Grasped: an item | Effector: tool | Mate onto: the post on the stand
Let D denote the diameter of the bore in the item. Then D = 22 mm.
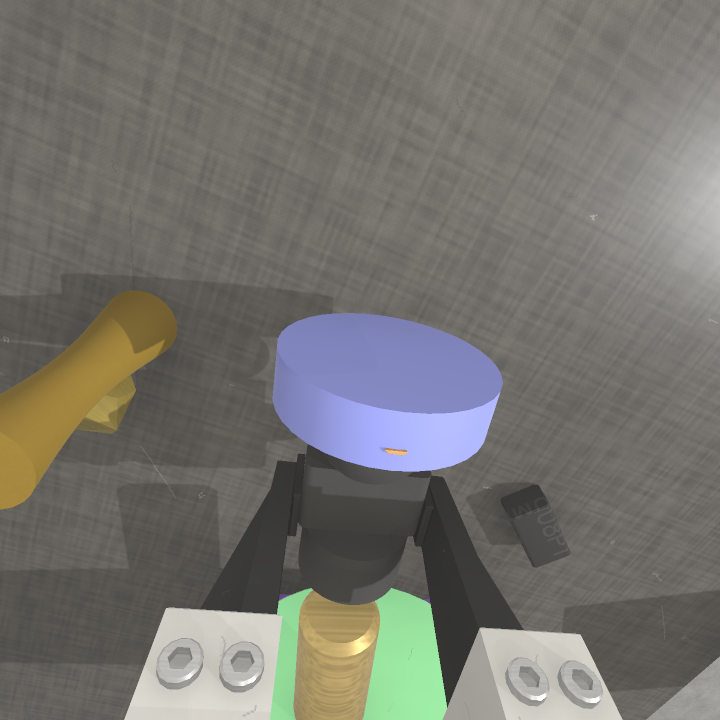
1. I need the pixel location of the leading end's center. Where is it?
(348, 559)

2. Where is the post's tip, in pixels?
(340, 610)

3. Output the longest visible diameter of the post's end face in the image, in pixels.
66 px

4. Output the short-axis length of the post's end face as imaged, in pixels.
60 px

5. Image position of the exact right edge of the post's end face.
(373, 615)

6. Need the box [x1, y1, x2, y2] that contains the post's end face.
[307, 582, 373, 642]

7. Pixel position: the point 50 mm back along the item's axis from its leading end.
(381, 395)

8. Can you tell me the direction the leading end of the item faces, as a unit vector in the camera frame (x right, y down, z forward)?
[-0.15, 0.90, 0.42]

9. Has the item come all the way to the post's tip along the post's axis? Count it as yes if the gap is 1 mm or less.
No

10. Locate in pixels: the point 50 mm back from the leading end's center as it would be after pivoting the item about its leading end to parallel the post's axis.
(368, 393)

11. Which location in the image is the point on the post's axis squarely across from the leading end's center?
(343, 587)

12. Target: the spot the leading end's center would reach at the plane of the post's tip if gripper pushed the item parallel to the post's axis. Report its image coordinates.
(345, 582)

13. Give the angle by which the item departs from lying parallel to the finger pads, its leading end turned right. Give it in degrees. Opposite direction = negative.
0

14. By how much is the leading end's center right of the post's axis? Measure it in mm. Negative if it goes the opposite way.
0.4

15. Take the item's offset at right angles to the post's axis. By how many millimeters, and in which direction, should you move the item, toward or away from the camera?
8.4 mm toward the camera

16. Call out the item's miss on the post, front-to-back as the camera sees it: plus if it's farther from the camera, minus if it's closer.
+8.4 mm

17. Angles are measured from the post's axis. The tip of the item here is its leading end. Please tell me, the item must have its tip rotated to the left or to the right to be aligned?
To the right.

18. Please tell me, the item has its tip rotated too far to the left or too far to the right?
Too far to the left.

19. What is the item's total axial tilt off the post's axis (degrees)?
3°
